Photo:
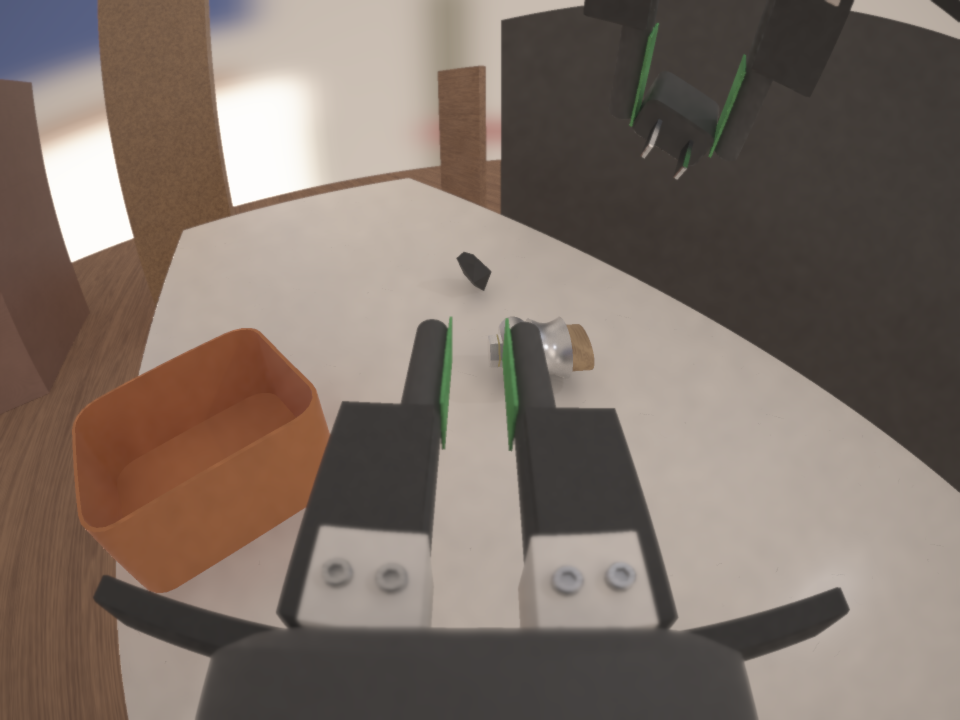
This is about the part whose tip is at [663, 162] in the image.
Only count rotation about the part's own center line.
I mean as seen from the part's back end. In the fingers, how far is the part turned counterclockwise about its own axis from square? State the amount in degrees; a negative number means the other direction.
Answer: 15.4
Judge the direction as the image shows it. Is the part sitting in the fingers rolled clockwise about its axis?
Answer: yes
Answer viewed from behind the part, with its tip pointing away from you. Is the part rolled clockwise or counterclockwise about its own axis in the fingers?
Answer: counterclockwise
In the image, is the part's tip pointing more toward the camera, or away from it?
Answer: toward
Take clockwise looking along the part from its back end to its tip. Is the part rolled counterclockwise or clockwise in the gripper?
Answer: counterclockwise
